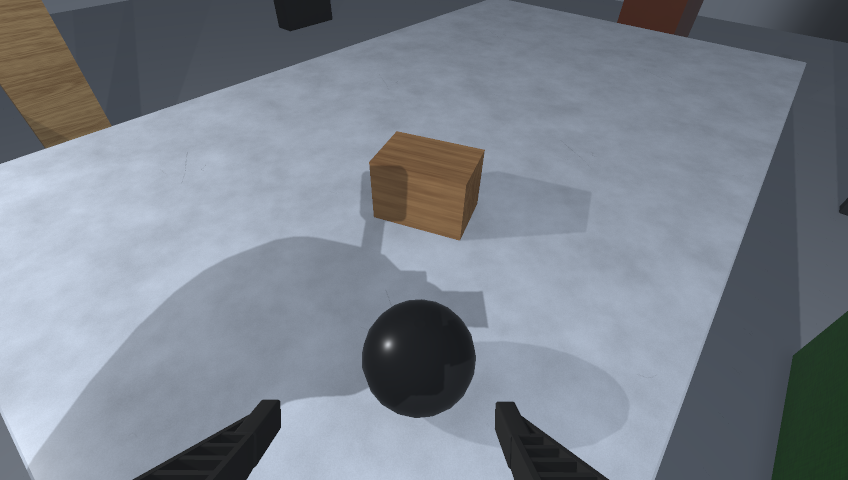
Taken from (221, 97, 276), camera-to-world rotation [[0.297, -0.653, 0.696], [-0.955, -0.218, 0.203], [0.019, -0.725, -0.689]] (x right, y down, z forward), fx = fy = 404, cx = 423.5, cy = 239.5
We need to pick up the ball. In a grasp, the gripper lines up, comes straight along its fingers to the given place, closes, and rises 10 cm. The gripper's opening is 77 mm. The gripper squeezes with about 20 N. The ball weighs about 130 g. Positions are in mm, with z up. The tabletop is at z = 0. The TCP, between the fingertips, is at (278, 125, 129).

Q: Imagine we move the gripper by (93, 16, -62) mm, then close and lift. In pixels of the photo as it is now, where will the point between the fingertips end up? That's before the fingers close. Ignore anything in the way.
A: (420, 309)

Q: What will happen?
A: It slips out of the fingers as they lift.

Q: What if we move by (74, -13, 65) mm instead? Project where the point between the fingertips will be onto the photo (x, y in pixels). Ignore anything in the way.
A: (486, 160)

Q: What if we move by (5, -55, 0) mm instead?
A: (544, 449)

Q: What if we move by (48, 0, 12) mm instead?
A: (427, 294)

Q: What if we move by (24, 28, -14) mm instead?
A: (349, 356)

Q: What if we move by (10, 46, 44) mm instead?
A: (262, 284)

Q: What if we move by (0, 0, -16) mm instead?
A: (390, 433)
